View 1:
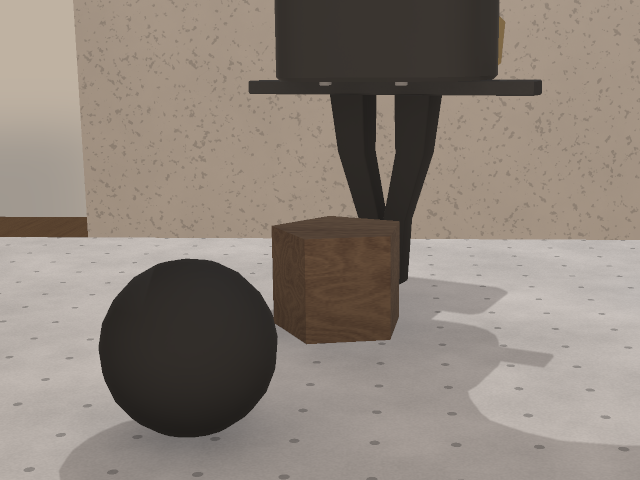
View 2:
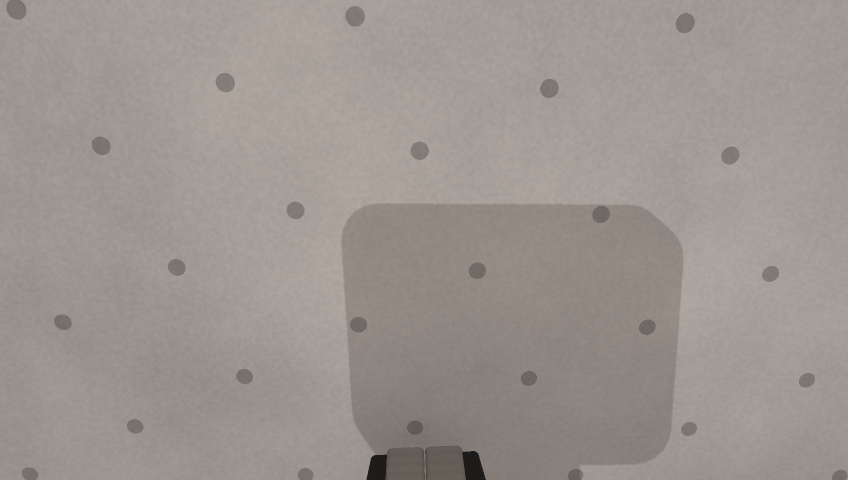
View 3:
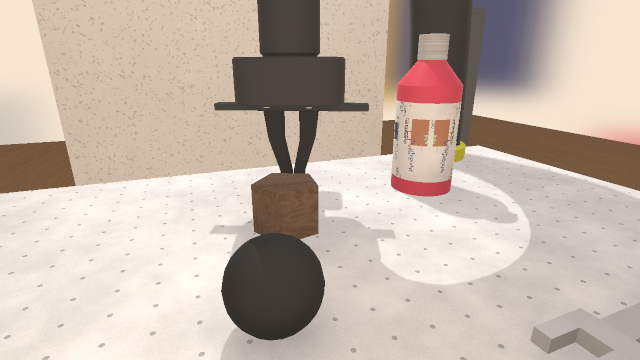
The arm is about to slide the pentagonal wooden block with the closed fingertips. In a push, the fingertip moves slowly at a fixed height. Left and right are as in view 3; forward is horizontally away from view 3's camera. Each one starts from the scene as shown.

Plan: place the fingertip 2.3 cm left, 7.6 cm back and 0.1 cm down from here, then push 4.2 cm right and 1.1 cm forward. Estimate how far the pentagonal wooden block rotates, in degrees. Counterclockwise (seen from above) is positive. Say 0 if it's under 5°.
41

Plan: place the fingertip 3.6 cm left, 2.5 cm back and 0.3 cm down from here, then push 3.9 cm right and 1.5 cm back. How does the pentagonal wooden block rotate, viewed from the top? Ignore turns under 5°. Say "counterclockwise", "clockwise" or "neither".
clockwise

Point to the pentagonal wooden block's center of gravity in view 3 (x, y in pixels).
(287, 205)

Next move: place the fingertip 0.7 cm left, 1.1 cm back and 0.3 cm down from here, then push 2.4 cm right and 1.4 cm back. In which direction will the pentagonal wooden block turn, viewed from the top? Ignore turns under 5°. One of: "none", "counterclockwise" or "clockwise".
clockwise

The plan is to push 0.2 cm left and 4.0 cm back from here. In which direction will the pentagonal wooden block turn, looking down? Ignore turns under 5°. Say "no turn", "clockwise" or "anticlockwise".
no turn

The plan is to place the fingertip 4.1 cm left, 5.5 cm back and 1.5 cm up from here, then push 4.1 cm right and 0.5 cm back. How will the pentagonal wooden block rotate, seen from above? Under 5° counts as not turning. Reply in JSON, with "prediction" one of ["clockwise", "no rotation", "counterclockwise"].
{"prediction": "counterclockwise"}

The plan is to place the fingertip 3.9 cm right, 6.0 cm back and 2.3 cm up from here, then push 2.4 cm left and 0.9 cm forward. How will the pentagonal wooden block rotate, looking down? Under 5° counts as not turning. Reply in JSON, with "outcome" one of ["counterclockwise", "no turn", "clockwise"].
{"outcome": "no turn"}

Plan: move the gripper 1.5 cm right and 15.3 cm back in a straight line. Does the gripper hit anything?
Yes

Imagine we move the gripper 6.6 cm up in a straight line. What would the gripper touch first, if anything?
Nothing

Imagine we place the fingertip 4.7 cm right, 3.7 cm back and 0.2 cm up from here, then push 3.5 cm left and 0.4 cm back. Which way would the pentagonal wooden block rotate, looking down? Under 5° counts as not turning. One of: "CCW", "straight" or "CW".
straight
